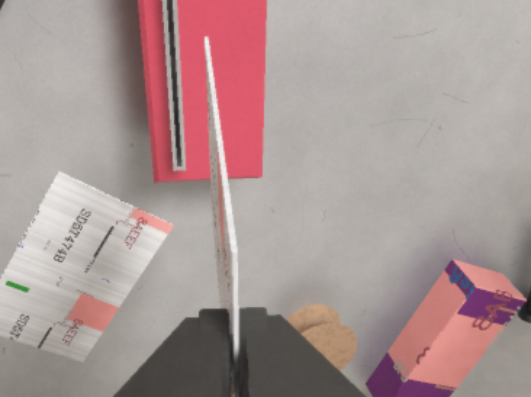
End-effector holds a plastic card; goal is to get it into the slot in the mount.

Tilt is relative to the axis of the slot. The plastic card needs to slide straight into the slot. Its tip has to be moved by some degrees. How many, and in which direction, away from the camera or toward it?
2 degrees, away from the camera.
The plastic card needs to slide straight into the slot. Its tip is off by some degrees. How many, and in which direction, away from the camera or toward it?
2 degrees, toward the camera.
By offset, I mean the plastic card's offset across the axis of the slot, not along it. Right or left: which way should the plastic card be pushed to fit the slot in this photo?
It should be pushed to the left.
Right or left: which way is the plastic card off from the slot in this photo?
It's off to the right.
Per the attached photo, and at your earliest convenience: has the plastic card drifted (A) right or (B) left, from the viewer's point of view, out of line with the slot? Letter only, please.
A
